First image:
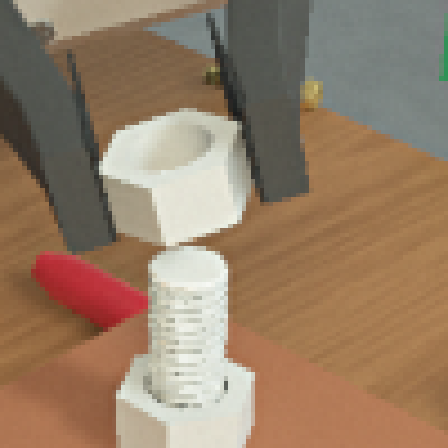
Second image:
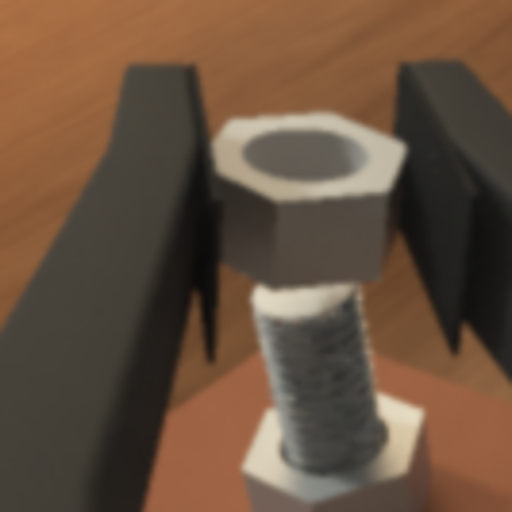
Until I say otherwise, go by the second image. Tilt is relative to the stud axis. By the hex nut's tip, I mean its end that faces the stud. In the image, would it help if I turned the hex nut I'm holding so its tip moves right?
Yes

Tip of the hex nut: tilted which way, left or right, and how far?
13° to the left

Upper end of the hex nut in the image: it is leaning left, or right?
right

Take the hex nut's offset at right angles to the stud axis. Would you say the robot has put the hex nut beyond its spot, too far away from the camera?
No

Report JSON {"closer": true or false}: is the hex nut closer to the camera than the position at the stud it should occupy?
{"closer": true}
